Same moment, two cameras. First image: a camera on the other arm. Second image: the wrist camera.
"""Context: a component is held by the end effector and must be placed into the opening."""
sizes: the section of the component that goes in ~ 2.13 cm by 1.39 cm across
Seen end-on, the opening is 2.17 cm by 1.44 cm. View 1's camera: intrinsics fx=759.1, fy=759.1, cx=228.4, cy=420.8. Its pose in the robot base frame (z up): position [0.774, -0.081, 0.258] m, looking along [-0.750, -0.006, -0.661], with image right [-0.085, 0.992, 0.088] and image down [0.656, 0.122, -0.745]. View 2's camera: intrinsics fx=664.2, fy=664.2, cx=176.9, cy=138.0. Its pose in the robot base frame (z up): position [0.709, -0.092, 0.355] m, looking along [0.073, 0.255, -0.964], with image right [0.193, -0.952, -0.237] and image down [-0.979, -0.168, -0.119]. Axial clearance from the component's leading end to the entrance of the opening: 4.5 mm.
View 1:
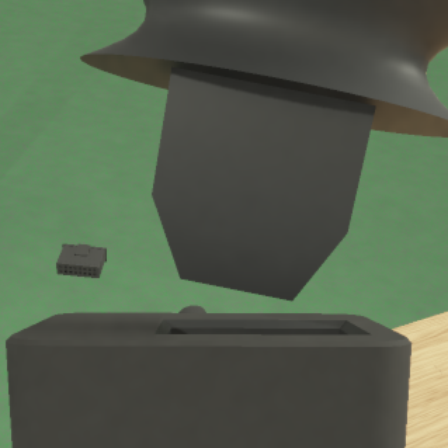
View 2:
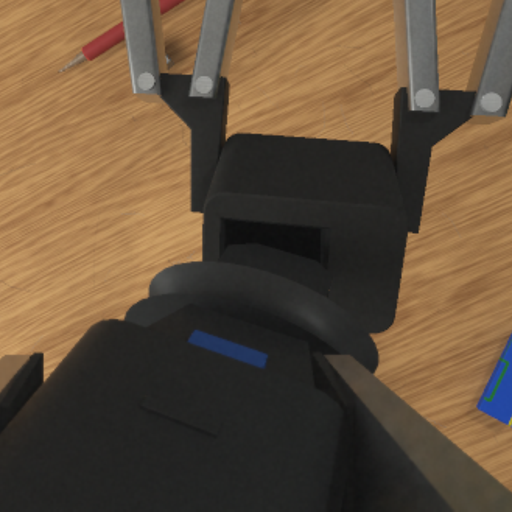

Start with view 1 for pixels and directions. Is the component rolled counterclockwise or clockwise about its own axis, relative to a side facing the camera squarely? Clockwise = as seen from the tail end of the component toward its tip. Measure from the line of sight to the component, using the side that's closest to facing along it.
Clockwise
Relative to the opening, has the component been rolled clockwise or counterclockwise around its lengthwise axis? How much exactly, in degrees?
6° clockwise
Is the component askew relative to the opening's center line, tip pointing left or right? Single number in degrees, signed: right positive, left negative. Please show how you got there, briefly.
Tip at x=238, y=287
20 mm back along its center line: x=273, y=108
If it were straight, that would be at x=240, y=106
The difference has a component of 32.5 px right
At about 8.97 px/mm, that's 32.5 / 8.97 = 3.6 mm
Its tail end leans asin(3.6 / 20) = 10° that way, so its tip points left
Answer: -10
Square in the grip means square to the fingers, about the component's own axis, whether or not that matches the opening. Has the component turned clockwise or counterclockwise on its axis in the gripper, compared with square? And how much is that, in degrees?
7° clockwise
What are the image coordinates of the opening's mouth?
x=259, y=326
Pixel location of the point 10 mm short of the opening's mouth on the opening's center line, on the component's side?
x=260, y=240
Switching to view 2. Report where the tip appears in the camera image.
x=283, y=268
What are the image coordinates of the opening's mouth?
x=272, y=255
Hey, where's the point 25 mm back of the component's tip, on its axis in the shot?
x=251, y=337
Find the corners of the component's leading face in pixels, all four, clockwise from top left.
x=257, y=243, x=316, y=260, x=309, y=294, x=251, y=276
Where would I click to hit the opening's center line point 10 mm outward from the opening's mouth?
x=269, y=280
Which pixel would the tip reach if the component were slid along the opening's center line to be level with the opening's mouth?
x=284, y=257
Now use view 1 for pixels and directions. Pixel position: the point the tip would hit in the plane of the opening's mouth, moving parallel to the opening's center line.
x=238, y=326
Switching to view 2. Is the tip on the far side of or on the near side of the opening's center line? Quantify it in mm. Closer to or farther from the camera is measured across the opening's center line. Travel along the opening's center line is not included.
0.2 mm to the far side
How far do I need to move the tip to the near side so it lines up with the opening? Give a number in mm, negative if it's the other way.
0.2
